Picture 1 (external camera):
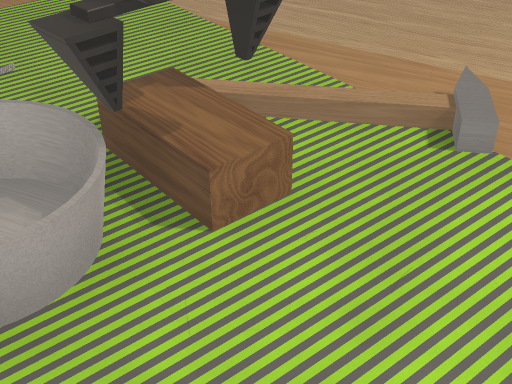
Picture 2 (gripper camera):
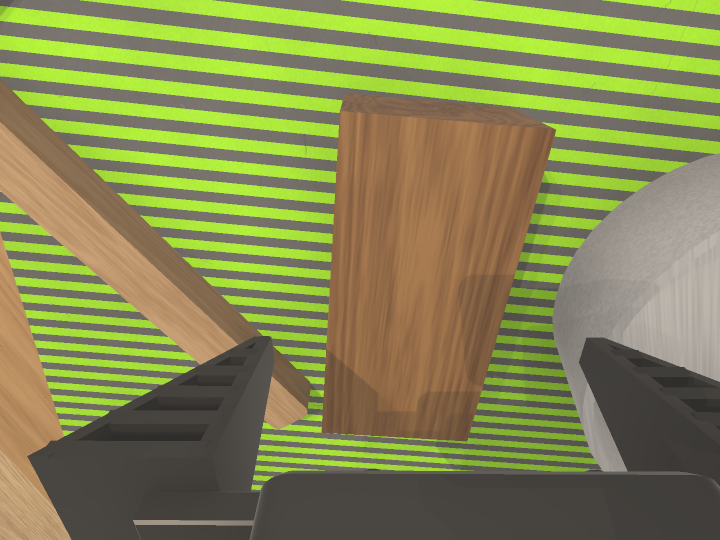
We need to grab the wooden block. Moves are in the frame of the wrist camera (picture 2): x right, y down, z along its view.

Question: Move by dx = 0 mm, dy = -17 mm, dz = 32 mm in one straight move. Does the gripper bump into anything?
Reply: Yes.

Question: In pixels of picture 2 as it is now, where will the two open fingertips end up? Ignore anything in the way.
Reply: [291, 284] and [537, 285]
